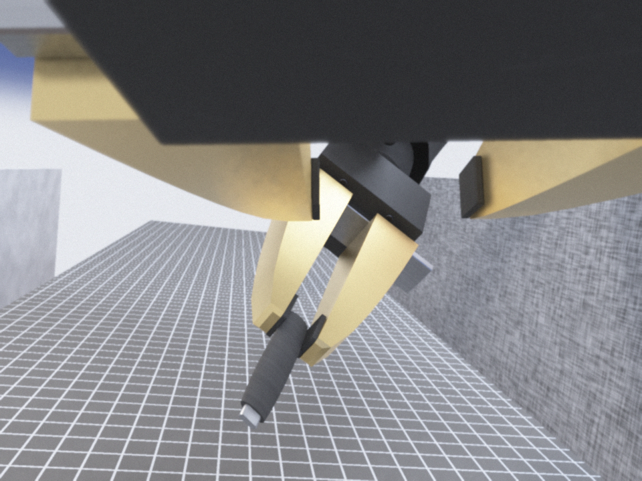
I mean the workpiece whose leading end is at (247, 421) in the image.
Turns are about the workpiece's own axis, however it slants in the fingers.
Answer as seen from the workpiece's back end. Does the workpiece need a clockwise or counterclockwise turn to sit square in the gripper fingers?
clockwise
